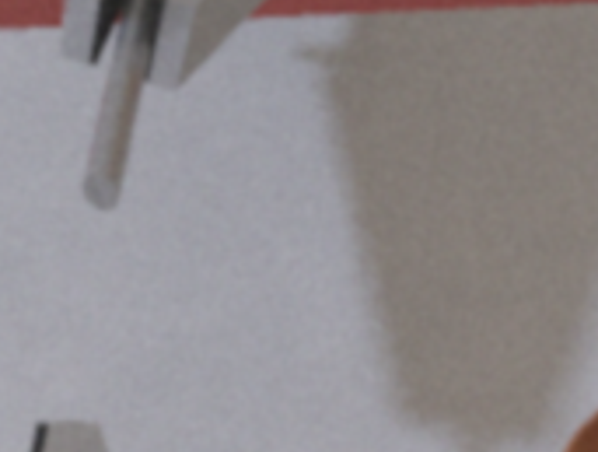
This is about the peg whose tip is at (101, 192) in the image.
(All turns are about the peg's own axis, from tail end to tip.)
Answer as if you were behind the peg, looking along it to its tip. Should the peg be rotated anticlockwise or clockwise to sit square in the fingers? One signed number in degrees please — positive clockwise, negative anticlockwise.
-21
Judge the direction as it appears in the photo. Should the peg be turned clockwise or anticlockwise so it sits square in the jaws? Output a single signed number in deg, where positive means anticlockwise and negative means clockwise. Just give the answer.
-21
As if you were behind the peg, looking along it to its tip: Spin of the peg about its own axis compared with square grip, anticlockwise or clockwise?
clockwise
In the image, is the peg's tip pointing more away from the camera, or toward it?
toward
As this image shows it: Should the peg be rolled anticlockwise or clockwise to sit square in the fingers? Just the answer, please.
clockwise
